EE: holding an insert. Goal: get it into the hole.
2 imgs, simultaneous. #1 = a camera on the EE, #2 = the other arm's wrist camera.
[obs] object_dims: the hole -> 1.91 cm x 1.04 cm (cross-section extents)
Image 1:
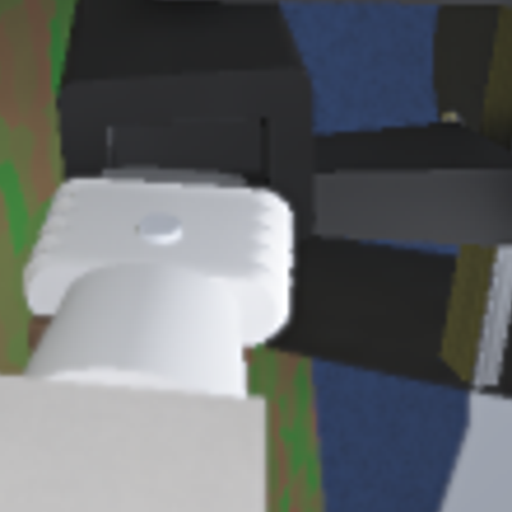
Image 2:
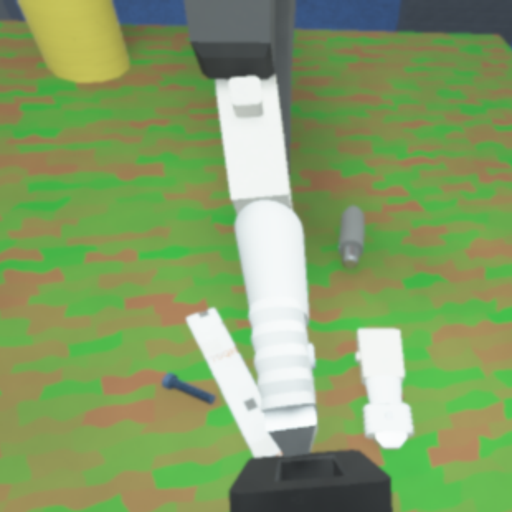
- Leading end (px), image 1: [177, 183]
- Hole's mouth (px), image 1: [191, 162]
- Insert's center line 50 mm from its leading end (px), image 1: [111, 489]
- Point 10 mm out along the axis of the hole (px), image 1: [194, 198]
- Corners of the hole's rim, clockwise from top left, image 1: [110, 128], [267, 118], [269, 196], [117, 206]
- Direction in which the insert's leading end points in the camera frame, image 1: [0.13, -0.41, 0.90]
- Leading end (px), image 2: [298, 454]
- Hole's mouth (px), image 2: [309, 466]
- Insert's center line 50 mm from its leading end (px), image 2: [265, 201]
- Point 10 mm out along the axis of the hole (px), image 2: [306, 410]
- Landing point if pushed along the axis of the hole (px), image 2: [298, 465]
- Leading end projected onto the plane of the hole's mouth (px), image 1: [177, 177]
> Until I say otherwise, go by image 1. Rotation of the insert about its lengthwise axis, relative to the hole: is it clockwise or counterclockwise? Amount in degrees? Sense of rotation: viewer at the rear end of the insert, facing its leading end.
Clockwise, 4°
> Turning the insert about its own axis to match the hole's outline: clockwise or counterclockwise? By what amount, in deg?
Counterclockwise, 4°
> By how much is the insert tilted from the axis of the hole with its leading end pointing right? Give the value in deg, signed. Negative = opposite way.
8
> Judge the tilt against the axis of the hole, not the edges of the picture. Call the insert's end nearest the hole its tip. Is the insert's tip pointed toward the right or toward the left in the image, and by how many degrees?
Toward the right, 8°
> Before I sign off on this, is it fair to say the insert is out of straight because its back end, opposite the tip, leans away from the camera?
Yes
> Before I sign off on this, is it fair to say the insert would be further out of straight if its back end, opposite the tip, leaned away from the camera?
Yes
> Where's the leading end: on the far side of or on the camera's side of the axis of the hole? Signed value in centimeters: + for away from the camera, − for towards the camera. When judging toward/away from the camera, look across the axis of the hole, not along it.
0.18
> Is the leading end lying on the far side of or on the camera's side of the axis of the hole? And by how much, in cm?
Far side, 0.18 cm
